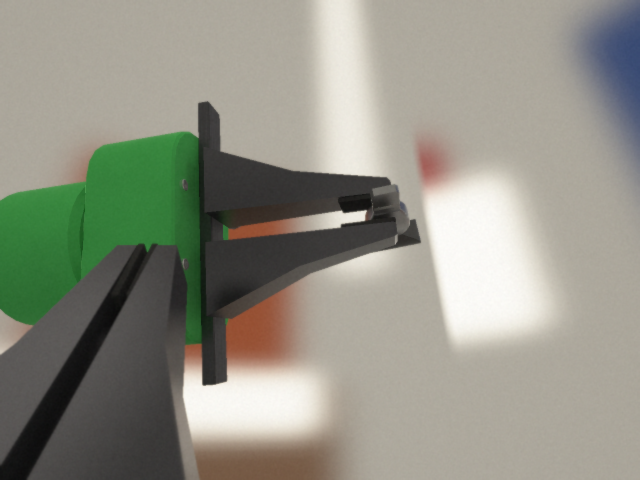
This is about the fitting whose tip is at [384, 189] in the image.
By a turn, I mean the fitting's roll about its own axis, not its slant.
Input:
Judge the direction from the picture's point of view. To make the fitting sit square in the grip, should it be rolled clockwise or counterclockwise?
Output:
Clockwise
